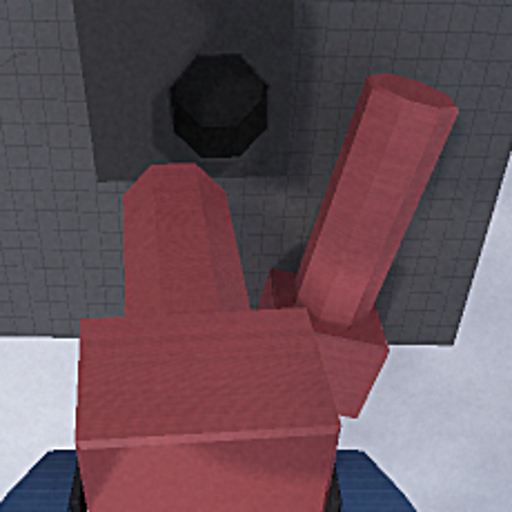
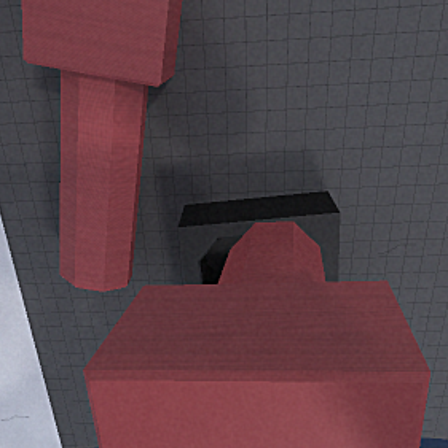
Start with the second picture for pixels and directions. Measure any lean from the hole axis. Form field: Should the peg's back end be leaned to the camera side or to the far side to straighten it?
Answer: The back end should be leaned 4.4° to the far side.
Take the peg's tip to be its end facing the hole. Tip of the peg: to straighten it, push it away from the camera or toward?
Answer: Toward
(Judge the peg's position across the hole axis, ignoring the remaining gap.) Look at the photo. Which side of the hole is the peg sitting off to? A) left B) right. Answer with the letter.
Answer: B
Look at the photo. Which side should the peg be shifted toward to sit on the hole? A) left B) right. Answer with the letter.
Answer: A
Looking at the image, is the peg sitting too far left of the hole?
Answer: No
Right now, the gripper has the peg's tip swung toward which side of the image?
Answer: Right
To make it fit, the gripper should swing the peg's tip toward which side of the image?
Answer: Left
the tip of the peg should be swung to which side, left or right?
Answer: left
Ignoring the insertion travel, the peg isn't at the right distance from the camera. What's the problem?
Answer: It's too close to the camera.
